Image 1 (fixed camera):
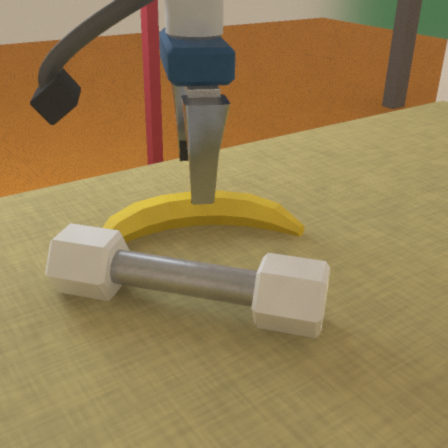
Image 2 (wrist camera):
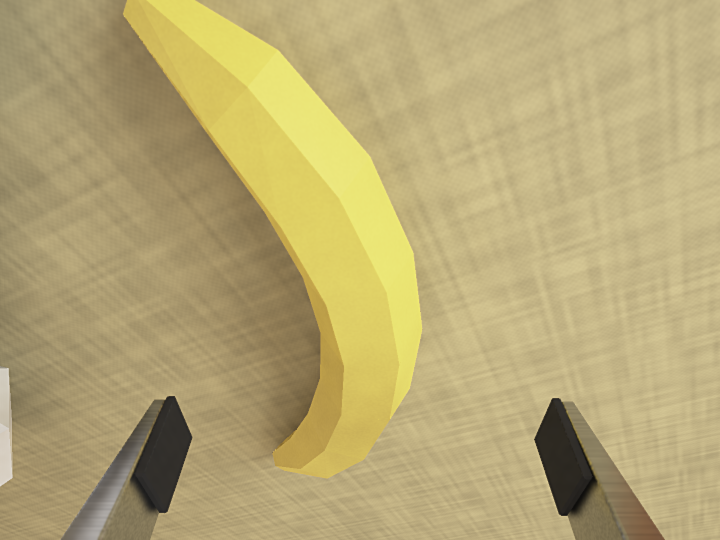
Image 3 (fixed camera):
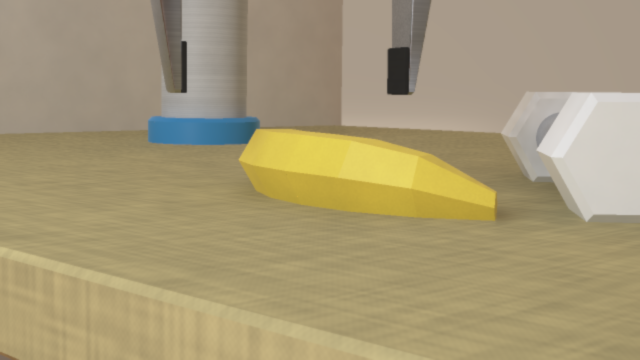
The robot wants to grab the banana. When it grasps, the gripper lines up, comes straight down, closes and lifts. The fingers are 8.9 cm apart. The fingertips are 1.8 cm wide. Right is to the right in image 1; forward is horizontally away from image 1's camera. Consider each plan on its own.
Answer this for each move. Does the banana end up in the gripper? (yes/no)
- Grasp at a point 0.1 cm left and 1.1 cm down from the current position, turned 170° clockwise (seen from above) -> no
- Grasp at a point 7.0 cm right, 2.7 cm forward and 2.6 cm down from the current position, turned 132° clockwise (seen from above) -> no
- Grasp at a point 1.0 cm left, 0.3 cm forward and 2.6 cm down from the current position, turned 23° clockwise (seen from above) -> no
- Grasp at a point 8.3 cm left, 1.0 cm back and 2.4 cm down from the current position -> no
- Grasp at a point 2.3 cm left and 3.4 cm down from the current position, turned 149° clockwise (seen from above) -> yes
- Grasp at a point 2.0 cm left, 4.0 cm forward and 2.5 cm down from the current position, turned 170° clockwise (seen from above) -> no
